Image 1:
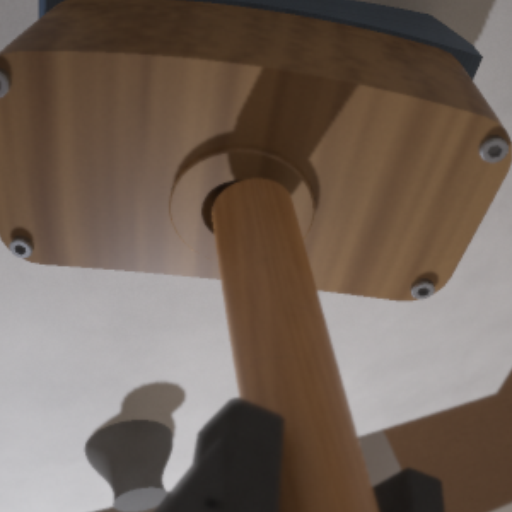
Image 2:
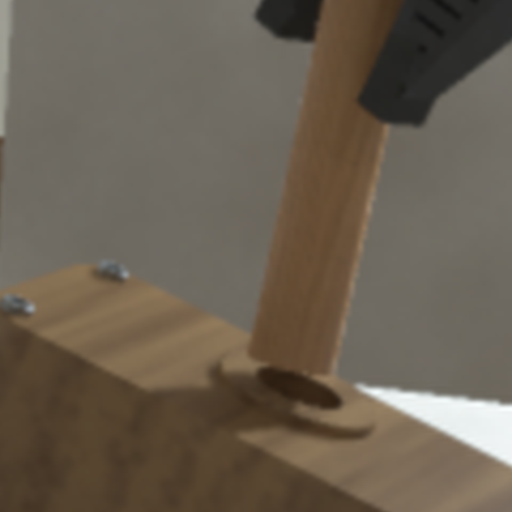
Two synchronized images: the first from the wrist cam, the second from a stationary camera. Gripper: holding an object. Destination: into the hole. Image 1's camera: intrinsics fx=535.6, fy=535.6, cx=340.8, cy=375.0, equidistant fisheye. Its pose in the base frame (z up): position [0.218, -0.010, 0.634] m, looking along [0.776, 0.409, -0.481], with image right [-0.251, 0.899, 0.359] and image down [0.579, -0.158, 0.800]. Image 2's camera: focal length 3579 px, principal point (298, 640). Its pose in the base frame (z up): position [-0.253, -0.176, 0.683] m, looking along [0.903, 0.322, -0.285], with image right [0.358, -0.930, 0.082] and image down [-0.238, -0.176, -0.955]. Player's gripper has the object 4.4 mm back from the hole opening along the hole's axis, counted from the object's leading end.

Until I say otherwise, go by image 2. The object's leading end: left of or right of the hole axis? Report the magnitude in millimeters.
2.8 mm left
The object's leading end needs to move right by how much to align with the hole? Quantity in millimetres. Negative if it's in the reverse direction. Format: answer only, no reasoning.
+2.8
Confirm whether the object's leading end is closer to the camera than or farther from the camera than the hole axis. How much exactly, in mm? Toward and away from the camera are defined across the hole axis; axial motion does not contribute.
3.8 mm closer
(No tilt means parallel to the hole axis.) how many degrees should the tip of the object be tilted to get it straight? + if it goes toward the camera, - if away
-7°
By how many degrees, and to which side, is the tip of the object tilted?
9° to the right
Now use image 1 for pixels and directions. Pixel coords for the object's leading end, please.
(252, 209)
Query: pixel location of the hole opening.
(241, 213)
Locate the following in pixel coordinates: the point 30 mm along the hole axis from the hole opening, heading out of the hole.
(231, 336)
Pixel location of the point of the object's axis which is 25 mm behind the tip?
(276, 324)
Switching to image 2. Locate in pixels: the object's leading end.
(290, 363)
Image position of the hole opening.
(299, 387)
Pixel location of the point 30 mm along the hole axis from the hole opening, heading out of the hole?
(366, 220)
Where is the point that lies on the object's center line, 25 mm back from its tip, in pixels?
(324, 211)
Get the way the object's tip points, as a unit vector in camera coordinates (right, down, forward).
[-0.21, 0.95, 0.24]
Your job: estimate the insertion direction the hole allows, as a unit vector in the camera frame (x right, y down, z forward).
[-0.35, 0.86, 0.37]
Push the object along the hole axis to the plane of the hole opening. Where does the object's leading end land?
(281, 388)
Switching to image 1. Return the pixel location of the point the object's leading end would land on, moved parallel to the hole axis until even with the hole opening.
(253, 195)
